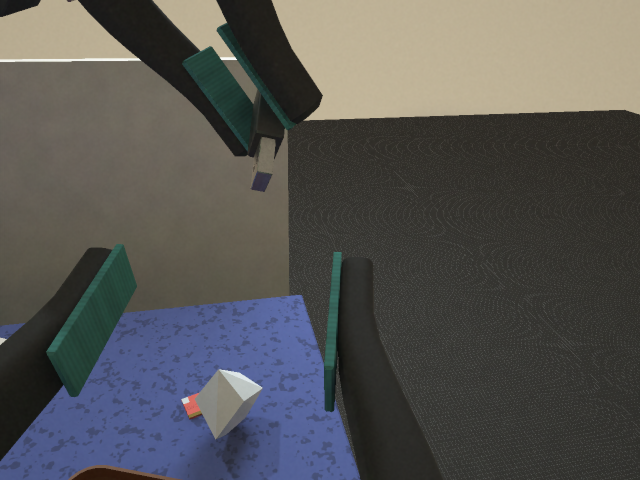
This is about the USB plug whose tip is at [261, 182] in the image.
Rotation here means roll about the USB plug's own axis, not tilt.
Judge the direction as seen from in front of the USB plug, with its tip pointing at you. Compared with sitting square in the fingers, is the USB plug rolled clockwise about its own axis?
no
